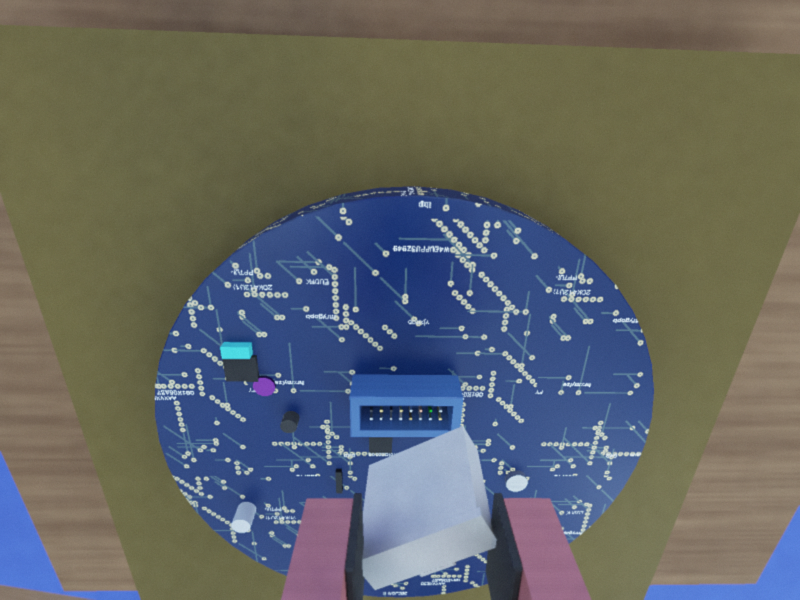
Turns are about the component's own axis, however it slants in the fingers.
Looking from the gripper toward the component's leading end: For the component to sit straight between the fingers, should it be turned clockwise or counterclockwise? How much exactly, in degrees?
29.0° clockwise
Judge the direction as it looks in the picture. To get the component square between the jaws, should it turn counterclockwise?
no
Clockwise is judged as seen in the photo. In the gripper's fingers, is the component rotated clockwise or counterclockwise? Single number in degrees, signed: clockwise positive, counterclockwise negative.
-29.0
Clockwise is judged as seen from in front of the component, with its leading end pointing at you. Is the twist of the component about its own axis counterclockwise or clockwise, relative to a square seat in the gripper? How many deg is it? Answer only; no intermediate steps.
29.0° clockwise
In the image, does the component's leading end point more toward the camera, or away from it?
away
